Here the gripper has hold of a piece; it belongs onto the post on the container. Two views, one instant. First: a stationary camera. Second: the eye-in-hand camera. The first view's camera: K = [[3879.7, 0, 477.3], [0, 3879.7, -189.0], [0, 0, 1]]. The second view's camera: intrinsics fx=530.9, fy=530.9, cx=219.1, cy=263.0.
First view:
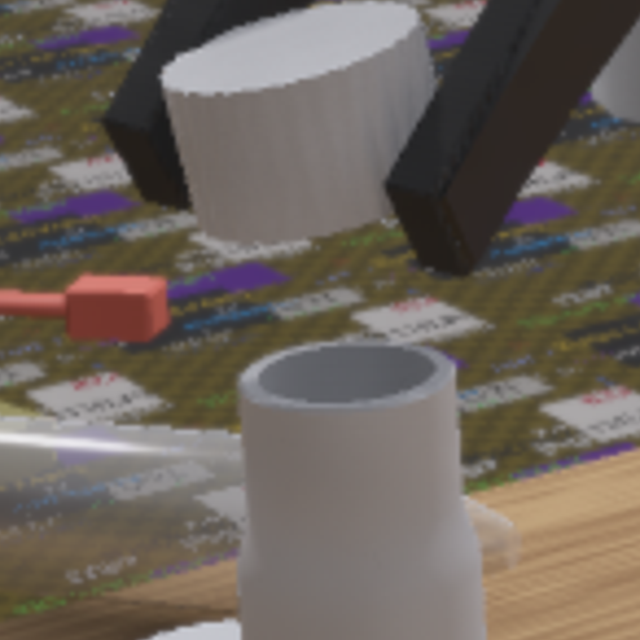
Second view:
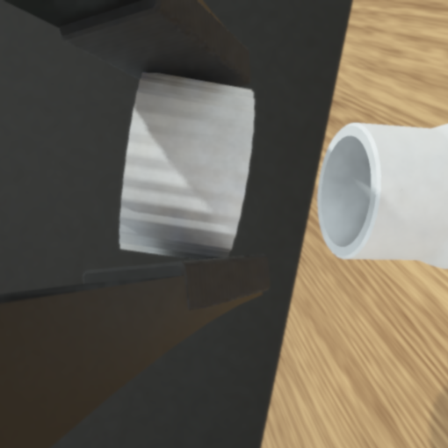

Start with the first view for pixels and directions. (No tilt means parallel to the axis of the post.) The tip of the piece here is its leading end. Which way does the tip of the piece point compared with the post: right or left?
Right
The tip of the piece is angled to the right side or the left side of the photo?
It is angled to the right side.
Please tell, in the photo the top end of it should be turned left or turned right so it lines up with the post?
right
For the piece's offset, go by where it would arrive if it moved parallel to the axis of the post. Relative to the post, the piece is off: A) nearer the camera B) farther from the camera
B
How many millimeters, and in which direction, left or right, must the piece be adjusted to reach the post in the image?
1.0 mm, right
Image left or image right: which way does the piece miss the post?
Image left
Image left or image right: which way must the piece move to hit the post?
Image right
